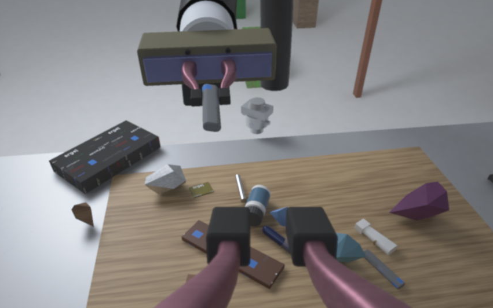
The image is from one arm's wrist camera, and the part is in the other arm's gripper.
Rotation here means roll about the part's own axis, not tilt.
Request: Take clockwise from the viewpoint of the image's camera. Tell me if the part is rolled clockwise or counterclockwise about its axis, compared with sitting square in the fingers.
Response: clockwise
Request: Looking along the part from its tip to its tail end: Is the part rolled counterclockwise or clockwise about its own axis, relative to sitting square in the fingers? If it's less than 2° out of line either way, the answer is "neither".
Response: clockwise
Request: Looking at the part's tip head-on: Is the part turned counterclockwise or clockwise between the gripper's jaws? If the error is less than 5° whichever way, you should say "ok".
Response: clockwise
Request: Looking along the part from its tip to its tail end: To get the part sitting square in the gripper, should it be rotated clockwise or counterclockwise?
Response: counterclockwise
